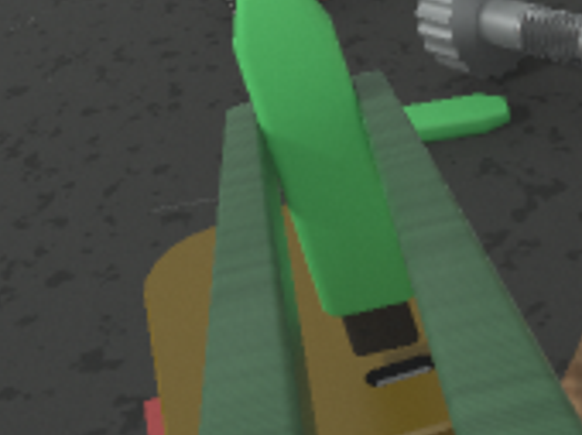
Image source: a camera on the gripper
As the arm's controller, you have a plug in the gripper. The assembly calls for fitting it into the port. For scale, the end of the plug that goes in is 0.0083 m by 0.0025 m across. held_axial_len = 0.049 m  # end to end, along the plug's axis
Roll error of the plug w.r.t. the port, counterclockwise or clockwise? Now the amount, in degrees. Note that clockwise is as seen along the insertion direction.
7 deg clockwise

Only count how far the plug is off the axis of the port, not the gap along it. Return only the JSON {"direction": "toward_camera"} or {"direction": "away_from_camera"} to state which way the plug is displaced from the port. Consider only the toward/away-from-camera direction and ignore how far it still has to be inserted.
{"direction": "away_from_camera"}

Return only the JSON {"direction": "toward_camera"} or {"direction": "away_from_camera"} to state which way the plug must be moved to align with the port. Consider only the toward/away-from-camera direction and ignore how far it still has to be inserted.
{"direction": "toward_camera"}

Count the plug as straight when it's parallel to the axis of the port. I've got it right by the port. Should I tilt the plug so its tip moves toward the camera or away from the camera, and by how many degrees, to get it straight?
Tip toward the camera, 5°

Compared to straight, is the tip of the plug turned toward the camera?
No

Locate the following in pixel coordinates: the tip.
(386, 344)

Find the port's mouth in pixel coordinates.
(401, 370)

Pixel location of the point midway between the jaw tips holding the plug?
(311, 112)

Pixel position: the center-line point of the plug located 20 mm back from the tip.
(338, 202)

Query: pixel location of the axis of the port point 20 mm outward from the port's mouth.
(352, 217)

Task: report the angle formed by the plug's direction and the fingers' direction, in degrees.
89

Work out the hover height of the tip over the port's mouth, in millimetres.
2.3

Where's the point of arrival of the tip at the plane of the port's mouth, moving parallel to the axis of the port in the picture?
(391, 361)

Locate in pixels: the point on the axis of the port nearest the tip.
(395, 352)
